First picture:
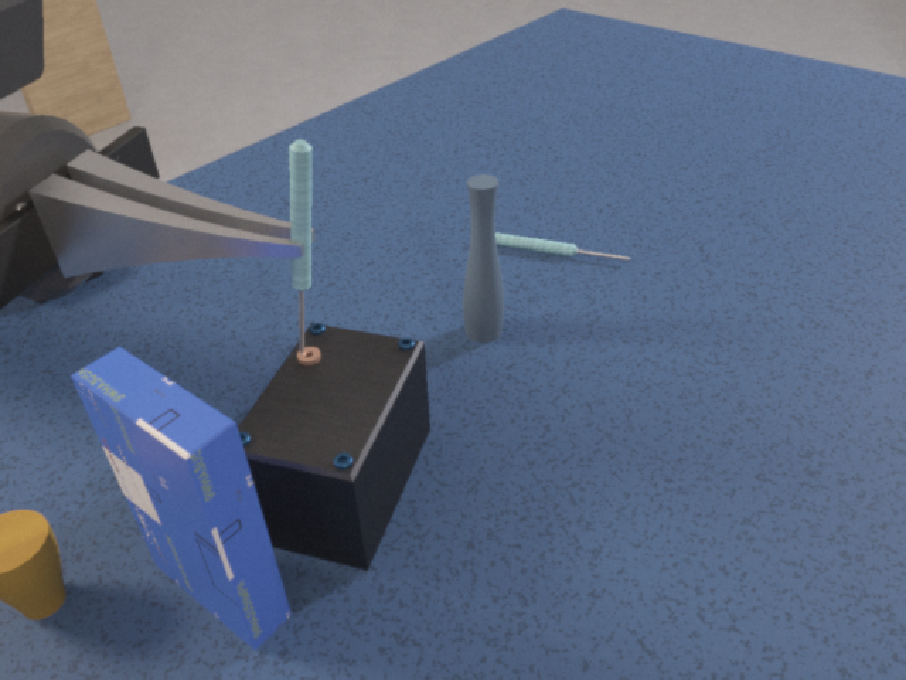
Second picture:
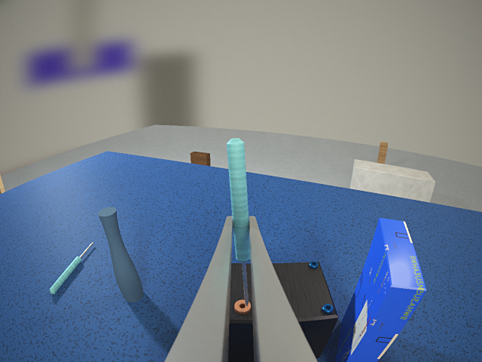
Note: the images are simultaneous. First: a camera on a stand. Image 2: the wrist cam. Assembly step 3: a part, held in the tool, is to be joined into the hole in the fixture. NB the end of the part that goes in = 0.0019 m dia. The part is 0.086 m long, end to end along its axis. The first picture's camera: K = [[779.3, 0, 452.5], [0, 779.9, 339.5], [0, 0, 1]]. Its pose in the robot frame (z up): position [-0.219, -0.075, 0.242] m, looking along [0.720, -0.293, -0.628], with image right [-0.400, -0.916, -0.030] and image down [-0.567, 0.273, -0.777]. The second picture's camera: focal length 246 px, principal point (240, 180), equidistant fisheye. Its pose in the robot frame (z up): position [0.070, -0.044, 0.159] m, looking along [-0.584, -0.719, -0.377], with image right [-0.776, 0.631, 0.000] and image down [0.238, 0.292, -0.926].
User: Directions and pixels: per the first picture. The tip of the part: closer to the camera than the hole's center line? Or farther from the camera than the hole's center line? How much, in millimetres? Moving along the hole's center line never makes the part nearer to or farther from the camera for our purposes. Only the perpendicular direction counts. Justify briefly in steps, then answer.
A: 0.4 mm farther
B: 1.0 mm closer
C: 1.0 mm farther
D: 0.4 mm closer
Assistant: The first picture: tip at (301, 355), hole at (308, 354)
The second picture: tip at (247, 306), hole at (242, 305)
Let g be the gap along the axis, d the offset away from the first picture's camera, and s the offset to the right in the first picture
s ≈ -2.6 mm
In the first picture it looks 0.2 mm out along the axis: 0.78 g + 0.63 d = 0.2
In the second picture it looks -0.6 mm out along the axis: 0.63 g - 0.41 d + 0.66 s = -0.6
Solving: g = 1.1 mm, d = -1.0 mm
Answer: B

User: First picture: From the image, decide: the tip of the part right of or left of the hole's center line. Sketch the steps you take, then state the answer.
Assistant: Tip at (301, 355), hole at (308, 354)
Gap along the axis ≈ 1.1 mm
Pushed straight in, it lands at (302, 357)
Its miss has a component of 7.0 px left
Scale that way ≈ 2.66 px/mm
Offset = 7.0 / 2.66 = 2.6 mm
Answer: left

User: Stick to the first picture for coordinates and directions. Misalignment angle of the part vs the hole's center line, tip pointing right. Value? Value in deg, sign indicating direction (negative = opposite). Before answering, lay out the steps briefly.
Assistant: Tip at (301, 355)
50 mm back along its center line: (301, 241)
If it were straight, that would be at (279, 242)
The difference has a component of 21.7 px right
At about 2.98 px/mm, that's 21.7 / 2.98 = 7.3 mm
Its tail end leans asin(7.3 / 50) = 8° that way, so its tip points left
Answer: -8

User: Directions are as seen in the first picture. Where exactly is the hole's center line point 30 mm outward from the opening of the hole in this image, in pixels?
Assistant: (296, 290)

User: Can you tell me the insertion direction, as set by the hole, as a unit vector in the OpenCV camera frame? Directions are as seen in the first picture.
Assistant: [0.03, 0.78, 0.63]

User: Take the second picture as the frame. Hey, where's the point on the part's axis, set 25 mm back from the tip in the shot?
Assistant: (244, 269)

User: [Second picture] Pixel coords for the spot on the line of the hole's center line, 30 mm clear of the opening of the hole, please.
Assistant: (242, 265)

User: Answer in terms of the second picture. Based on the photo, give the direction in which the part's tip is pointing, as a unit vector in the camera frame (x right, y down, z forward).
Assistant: [0.06, 0.97, 0.25]

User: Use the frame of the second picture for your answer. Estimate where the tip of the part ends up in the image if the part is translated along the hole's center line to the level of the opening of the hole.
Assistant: (246, 308)

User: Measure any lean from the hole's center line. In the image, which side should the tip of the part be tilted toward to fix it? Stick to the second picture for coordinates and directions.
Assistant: Left

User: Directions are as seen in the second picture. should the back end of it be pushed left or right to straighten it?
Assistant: right
